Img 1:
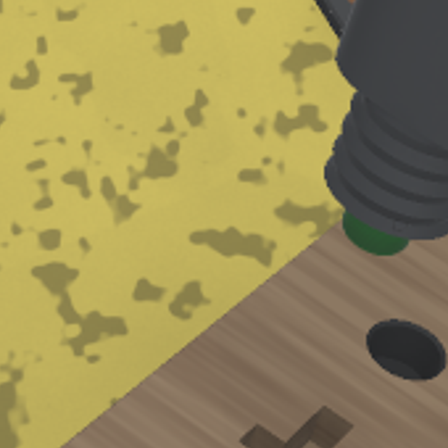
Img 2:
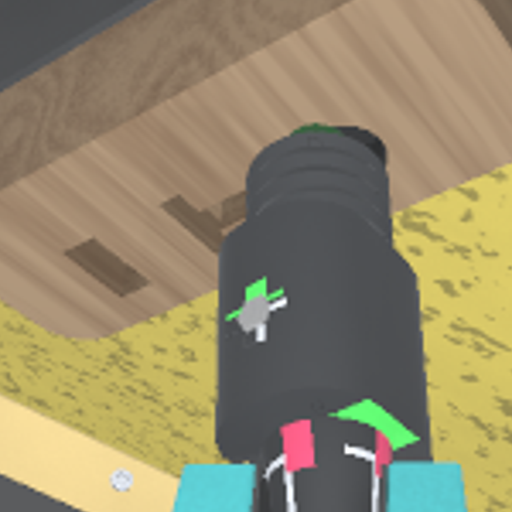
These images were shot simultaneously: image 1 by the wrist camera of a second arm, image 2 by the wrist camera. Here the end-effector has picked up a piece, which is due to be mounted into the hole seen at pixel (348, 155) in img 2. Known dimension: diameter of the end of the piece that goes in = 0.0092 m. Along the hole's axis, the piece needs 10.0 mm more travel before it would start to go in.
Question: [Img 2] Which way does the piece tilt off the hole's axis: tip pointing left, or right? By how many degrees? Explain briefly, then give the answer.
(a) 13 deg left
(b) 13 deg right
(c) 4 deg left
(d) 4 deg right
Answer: Tip at x=316, y=148
50 mm back along its center line: x=328, y=482
If it were straight, that would be at x=293, y=487
The difference has a component of 34.6 px right
At about 9.22 px/mm, that's 34.6 / 9.22 = 3.8 mm
Its tail end leans asin(3.8 / 50) = 4° that way, so its tip points left
Final answer: c
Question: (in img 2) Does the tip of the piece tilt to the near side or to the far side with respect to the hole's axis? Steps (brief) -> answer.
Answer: If it were straight, the piece would be seen about 45° from end-on
It's seen about 43° from end-on
Its tail end leans 45 - 43 = 2° to the near side, so its tip points to the far side
Final answer: far side
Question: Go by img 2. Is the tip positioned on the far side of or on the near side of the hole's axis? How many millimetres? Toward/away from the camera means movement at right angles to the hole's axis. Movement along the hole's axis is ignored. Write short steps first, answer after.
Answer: Img 2: tip at x=316, y=148, hole at x=348, y=155
Img 1: tip at x=373, y=234, hole at x=406, y=349
Let g be the gap along the axis, d the offset away from img 2's camera, and s the offset to the right in img 2
s ≈ -4.3 mm
In img 2 it looks -0.5 mm out along the axis: 0.71 g + 0.71 d + 0.01 s = -0.5
In img 1 it looks 11.5 mm out along the axis: 0.76 g - 0.52 d + 0.39 s = 11.5
Solving: g = 10.0 mm, d = -10.7 mm
Final answer: 10.7 mm to the near side
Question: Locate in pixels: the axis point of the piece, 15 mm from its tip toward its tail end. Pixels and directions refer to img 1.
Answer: x=417, y=135
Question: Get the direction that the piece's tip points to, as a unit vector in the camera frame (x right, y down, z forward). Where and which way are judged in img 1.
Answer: [-0.31, 0.61, 0.73]
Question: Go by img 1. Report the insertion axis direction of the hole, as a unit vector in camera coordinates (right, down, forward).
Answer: [-0.25, 0.58, 0.78]
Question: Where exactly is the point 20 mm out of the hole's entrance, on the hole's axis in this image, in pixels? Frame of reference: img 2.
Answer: x=342, y=267
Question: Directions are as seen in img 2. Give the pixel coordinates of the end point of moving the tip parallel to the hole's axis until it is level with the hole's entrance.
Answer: x=320, y=92
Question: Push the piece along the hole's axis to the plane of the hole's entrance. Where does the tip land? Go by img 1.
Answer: x=350, y=292
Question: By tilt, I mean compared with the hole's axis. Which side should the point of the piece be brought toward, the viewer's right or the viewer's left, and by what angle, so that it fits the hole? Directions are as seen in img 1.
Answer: The viewer's right, 3°
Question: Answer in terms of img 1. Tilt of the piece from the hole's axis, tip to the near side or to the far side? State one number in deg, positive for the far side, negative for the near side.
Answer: -4
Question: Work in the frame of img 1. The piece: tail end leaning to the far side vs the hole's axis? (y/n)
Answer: yes
